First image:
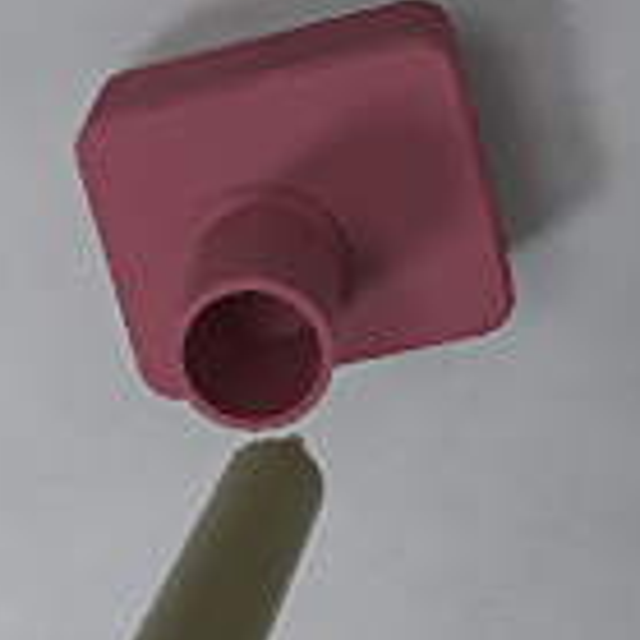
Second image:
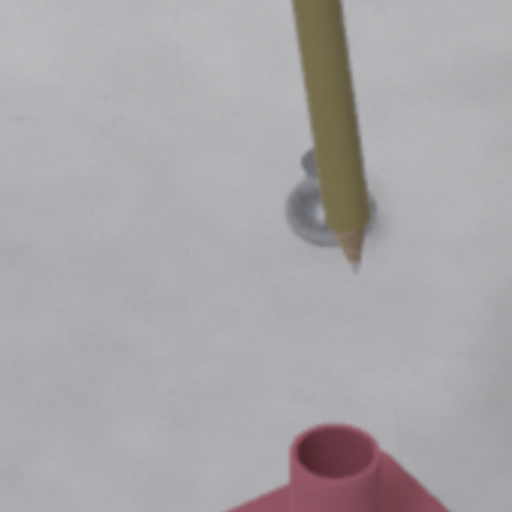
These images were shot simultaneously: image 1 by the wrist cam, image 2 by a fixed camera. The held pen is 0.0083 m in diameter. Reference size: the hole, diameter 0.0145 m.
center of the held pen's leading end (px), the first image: [297, 437]
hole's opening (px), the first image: [251, 356]
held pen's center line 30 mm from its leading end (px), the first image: [233, 573]
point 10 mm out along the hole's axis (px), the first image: [245, 393]
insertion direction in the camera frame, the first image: [0.15, -0.32, 0.93]
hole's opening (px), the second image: [335, 452]
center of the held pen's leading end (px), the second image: [356, 273]
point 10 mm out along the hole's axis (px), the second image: [335, 411]
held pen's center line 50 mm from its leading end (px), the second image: [320, 28]
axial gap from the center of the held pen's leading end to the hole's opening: 35 mm
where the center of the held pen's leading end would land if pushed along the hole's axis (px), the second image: [352, 424]
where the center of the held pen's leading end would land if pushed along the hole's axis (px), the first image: [309, 297]
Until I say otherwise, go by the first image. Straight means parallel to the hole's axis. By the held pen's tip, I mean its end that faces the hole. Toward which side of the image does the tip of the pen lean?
Right
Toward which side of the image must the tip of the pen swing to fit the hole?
Left
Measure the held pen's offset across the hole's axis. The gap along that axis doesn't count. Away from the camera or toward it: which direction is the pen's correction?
Away from the camera.
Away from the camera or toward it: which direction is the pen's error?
Toward the camera.
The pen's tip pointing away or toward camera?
away
